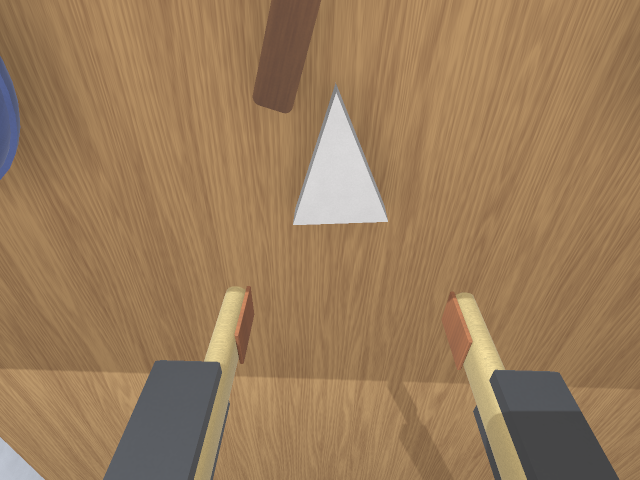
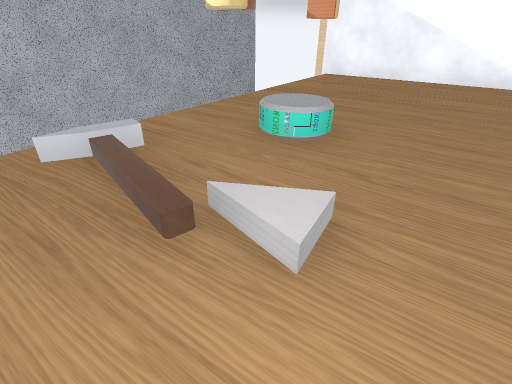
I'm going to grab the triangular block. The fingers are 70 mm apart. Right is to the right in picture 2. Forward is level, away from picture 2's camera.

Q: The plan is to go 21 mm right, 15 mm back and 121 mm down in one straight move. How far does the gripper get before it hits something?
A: About 112 mm
